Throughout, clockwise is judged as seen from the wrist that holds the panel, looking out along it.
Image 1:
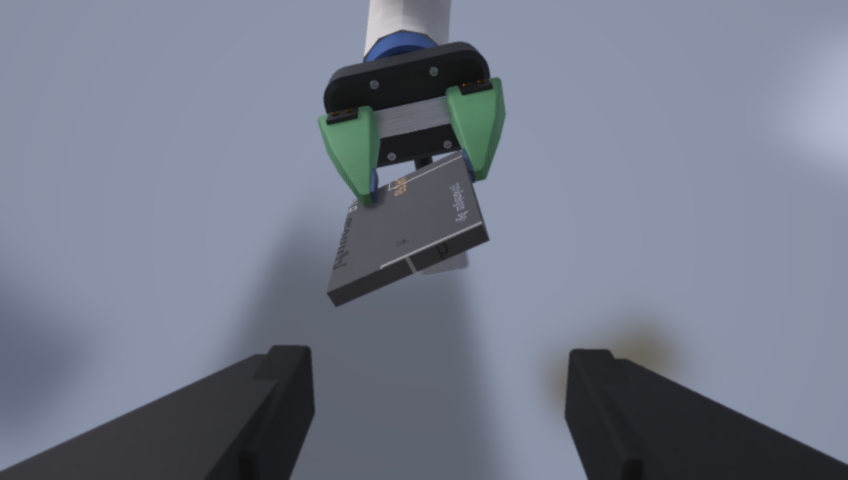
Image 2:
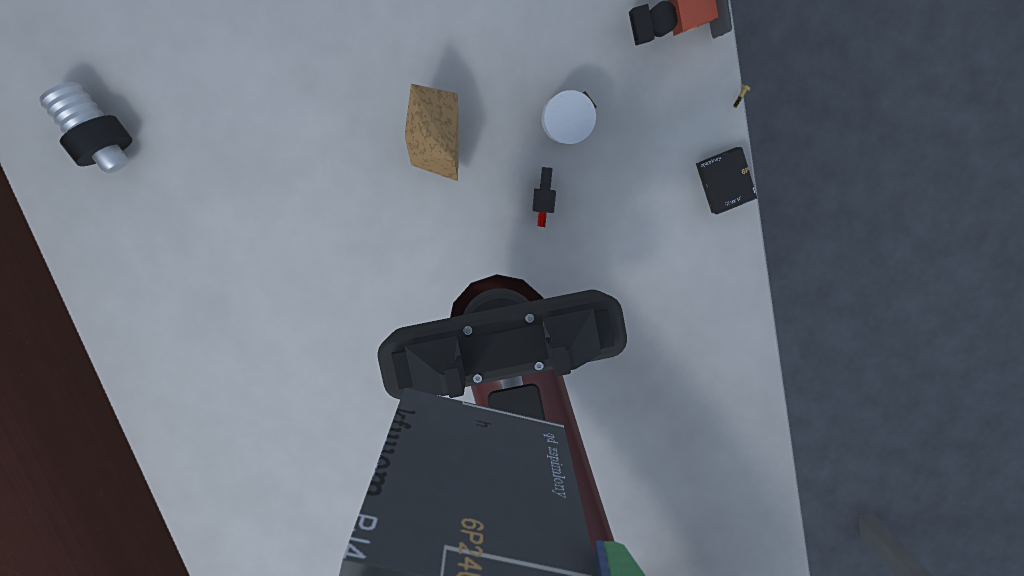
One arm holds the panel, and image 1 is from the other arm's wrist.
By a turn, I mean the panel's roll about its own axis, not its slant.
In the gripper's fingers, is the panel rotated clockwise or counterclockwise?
clockwise
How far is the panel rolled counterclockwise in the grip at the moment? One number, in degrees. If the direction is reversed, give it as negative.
-14.0
